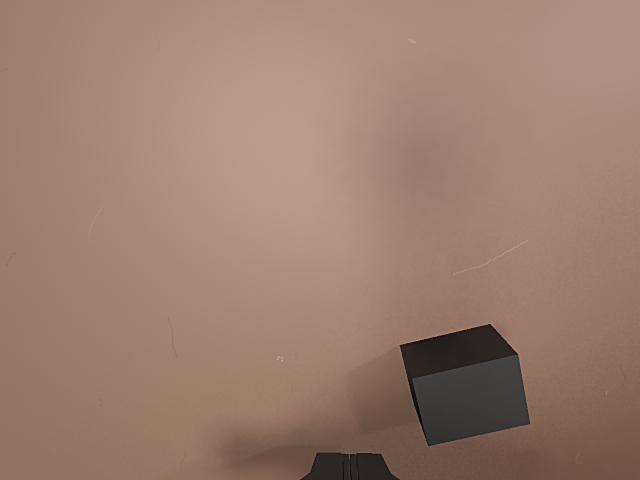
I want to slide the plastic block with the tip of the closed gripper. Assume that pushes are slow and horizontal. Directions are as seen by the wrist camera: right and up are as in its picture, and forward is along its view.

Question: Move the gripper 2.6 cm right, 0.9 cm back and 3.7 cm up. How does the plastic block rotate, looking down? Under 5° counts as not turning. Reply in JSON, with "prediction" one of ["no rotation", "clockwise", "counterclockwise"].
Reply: {"prediction": "clockwise"}

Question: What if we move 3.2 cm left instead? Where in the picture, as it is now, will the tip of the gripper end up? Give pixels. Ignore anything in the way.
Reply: (250, 467)
